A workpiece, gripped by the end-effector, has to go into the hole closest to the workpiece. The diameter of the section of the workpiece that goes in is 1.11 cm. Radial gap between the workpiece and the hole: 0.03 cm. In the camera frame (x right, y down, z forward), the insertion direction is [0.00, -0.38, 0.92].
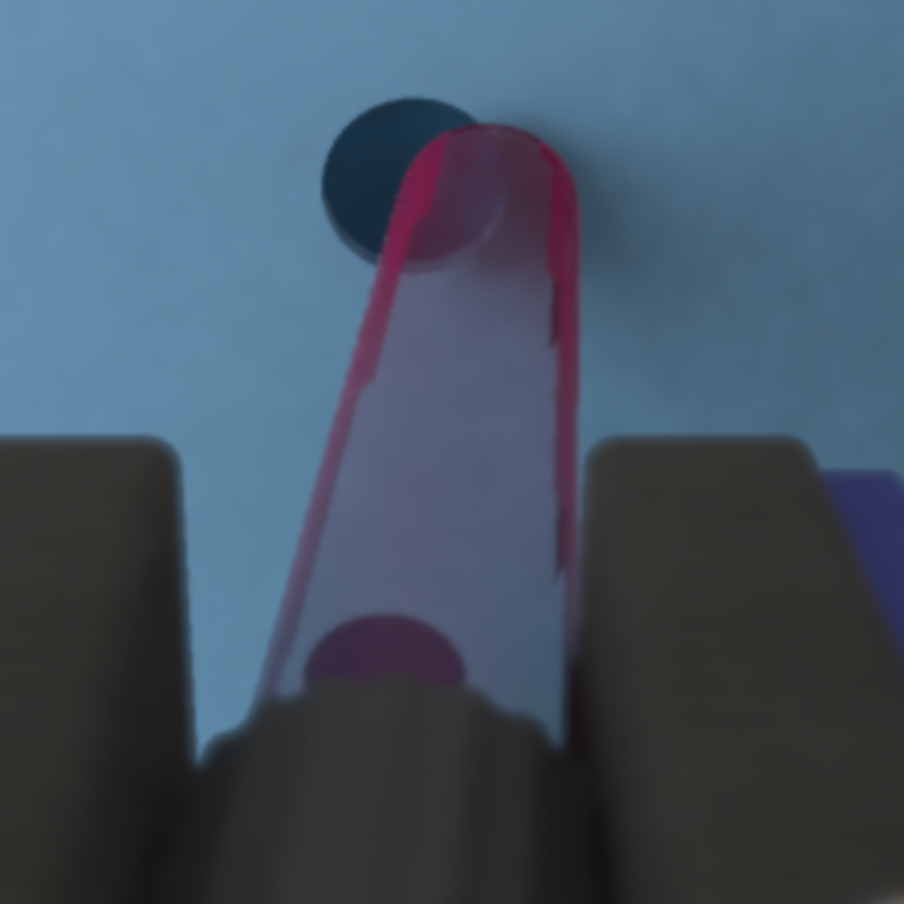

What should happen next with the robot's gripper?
Swing the workpiece's rear end 5° right, pivoting on its tip. Shift the workpiece 4.5 mm left and 0.7 mm to the near side. Then slide it straight in.
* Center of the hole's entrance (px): [414, 187]
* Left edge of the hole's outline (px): [321, 194]
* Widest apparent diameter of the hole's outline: 186 px
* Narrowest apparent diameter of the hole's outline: 175 px
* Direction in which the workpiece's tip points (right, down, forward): [0.09, -0.38, 0.92]
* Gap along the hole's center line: 2.2 mm
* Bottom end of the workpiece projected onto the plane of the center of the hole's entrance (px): [487, 193]
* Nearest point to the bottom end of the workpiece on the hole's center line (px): [414, 199]
